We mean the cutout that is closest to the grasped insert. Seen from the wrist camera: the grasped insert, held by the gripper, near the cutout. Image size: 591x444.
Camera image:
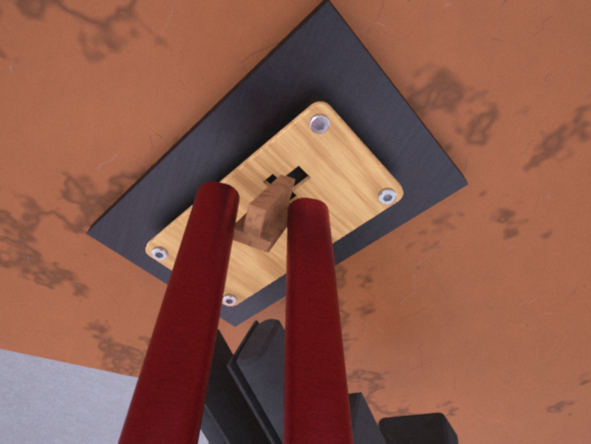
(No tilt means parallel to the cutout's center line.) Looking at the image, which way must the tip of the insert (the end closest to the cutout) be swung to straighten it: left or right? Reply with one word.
left
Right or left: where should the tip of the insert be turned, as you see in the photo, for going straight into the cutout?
left
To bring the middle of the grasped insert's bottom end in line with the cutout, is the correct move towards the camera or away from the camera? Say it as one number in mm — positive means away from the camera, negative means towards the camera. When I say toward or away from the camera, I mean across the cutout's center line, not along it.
-1.7
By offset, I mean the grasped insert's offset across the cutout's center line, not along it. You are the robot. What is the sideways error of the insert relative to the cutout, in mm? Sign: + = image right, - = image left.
-2.0 mm
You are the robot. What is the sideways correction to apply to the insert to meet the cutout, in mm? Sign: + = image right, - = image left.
+2.0 mm
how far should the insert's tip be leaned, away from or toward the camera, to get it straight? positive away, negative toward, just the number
-17°
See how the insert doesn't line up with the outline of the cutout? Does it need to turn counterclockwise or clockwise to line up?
clockwise
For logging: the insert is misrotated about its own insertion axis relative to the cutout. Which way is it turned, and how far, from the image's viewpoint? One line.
counterclockwise 35 degrees
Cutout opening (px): [290, 182]
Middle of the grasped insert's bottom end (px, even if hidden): [284, 192]
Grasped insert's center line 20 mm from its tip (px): [266, 211]
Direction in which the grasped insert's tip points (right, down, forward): [0.25, -0.36, 0.90]
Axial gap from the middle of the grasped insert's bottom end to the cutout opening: 3.5 mm
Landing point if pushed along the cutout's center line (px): [284, 186]
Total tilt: 22°
